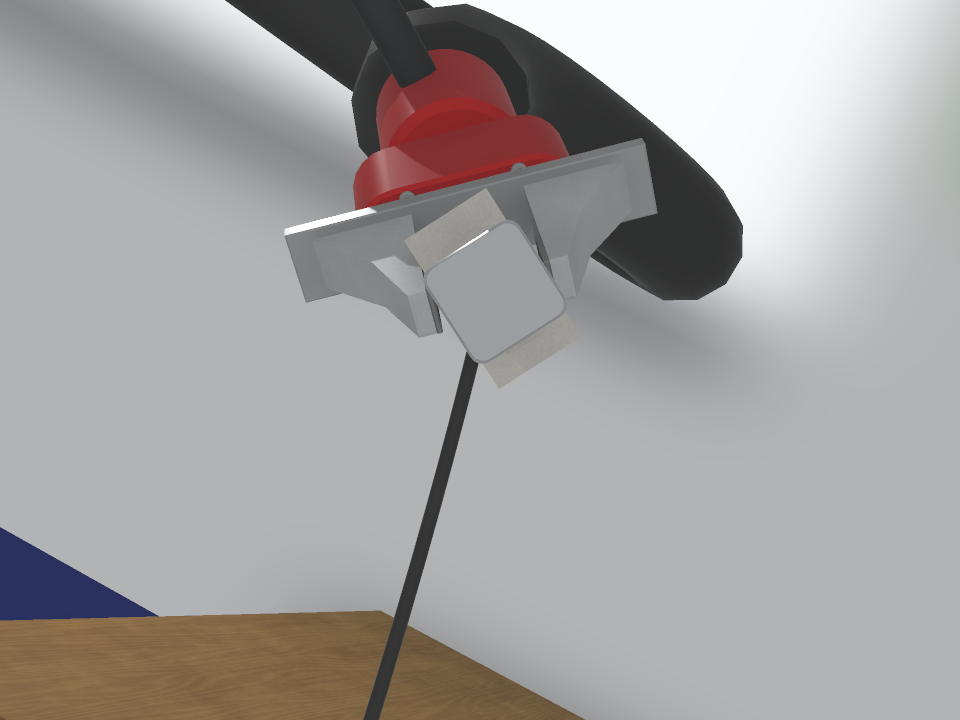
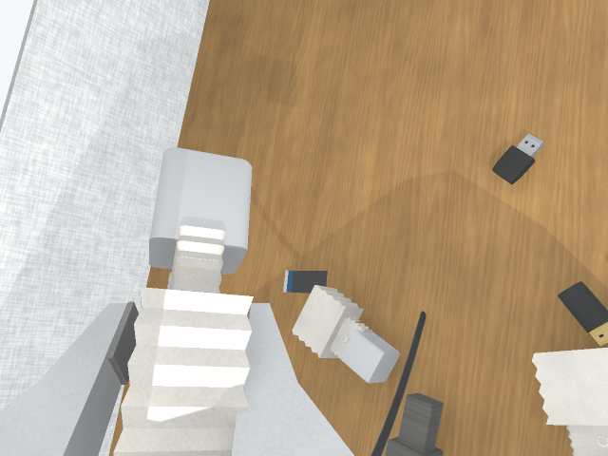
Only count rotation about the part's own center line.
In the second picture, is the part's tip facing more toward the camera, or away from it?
Away

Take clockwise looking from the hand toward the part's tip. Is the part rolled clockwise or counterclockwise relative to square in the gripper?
Clockwise

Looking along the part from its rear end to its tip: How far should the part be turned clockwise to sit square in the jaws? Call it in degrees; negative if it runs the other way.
-18

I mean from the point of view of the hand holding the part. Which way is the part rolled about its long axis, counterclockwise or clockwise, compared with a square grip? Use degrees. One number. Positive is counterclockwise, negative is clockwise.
-18
